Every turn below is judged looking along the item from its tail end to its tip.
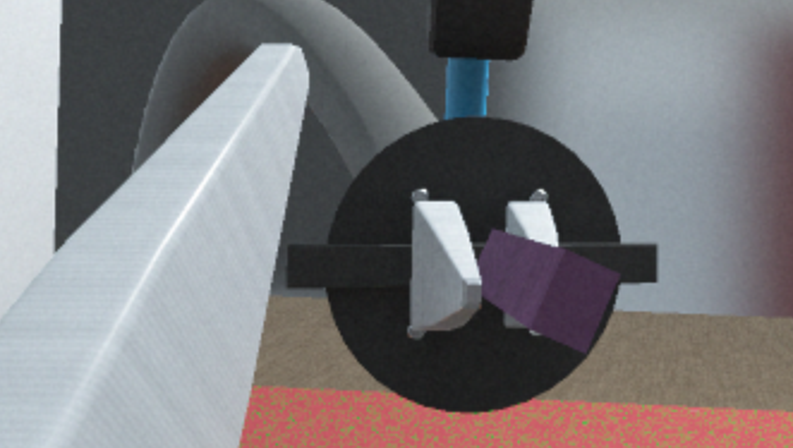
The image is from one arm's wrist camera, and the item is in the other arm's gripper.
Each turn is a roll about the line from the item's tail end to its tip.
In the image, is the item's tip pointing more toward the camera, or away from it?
Toward
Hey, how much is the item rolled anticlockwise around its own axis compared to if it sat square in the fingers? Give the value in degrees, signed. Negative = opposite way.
+24.3
